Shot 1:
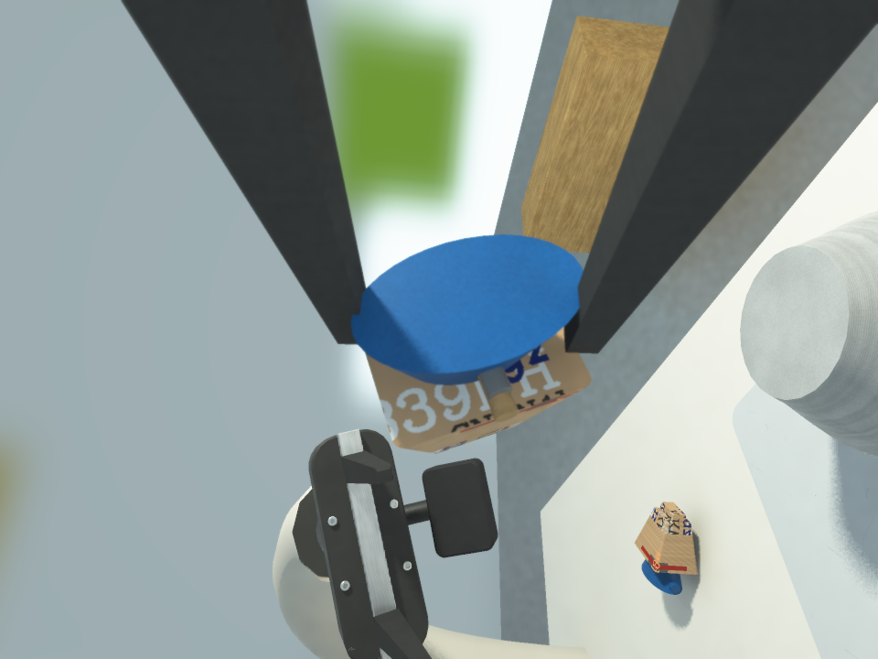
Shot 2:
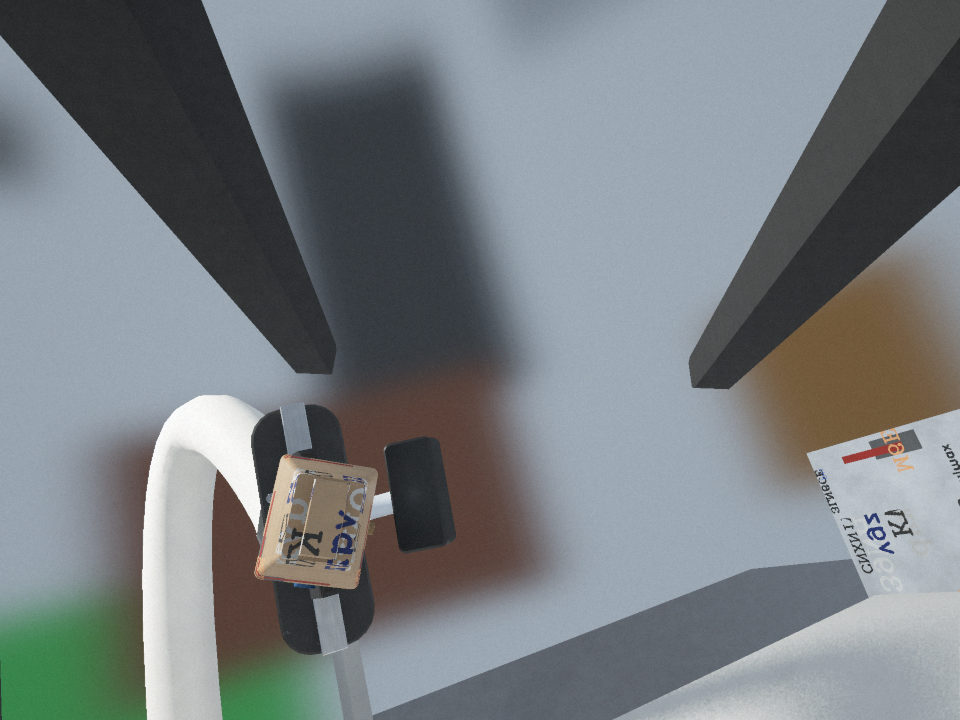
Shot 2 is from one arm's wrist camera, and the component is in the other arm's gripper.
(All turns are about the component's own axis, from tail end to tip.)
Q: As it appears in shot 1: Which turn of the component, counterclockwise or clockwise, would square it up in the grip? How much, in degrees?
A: Clockwise, 22 deg

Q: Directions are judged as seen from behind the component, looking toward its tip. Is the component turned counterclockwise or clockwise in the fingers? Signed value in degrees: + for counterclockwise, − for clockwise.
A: 22

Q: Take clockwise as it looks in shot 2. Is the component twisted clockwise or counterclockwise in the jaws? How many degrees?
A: Clockwise, 22 deg

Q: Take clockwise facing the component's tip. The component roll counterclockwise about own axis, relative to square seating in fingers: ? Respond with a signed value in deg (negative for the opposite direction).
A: -22
